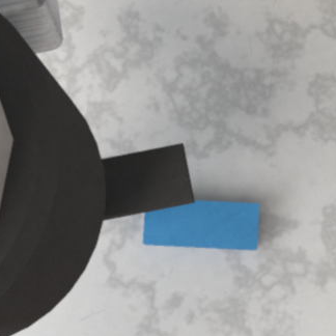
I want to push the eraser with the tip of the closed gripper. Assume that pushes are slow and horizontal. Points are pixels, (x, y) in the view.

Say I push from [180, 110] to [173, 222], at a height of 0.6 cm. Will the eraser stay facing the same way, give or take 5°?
No
